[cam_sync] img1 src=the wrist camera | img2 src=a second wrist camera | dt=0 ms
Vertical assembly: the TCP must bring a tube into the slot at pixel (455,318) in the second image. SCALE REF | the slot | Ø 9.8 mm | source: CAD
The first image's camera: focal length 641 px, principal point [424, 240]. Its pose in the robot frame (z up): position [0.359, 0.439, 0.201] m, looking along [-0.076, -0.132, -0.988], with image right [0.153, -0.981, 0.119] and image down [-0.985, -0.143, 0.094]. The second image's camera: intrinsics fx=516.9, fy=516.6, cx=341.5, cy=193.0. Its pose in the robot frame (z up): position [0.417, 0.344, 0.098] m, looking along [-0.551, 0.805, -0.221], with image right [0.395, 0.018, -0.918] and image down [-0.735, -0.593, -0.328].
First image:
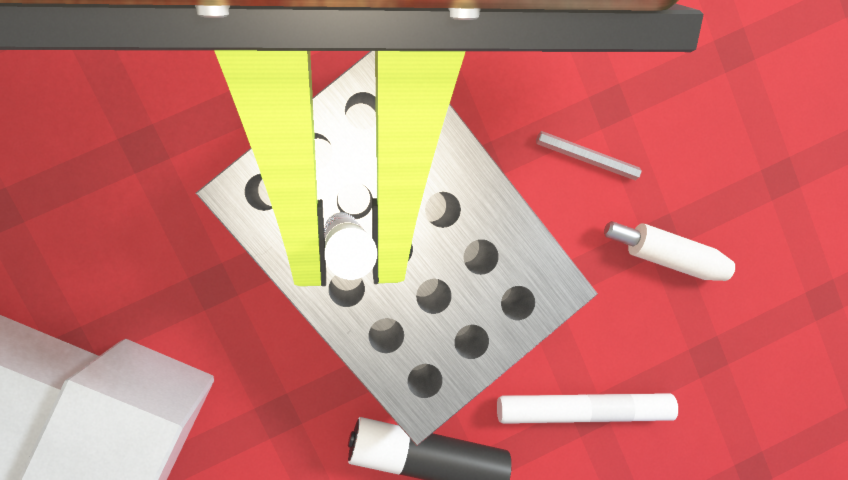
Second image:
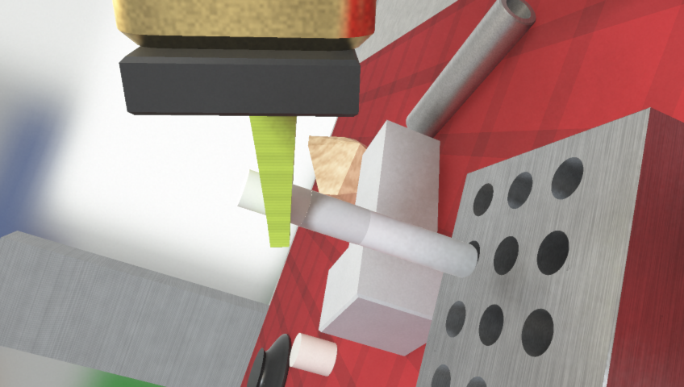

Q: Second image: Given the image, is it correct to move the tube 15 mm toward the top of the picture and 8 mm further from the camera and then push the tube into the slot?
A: No. That move goes the wrong way. Move the tube 15 mm toward the bottom of the picture and 8 mm further from the camera. Then push it straight in.
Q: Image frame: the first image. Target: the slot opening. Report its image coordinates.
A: [346, 289]
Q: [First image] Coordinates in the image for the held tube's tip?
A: [341, 228]
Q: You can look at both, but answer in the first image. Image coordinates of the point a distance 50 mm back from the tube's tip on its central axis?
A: [349, 248]
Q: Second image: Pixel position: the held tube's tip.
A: [468, 261]
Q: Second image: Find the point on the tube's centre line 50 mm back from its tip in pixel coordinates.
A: [279, 199]
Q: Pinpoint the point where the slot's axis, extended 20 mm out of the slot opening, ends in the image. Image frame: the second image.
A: [387, 297]
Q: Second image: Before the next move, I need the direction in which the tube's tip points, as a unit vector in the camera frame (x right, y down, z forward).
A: [0.91, 0.31, 0.25]
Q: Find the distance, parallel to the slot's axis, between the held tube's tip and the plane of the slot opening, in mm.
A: 5 mm
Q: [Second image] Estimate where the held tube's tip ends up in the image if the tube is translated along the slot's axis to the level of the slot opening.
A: [486, 268]
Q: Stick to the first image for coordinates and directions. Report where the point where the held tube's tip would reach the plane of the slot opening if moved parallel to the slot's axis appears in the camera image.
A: [341, 227]
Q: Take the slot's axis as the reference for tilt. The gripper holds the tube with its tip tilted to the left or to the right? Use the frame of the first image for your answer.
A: The tip is tilted to the left.
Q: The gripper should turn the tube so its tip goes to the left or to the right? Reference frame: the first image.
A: So the tip goes to the right.
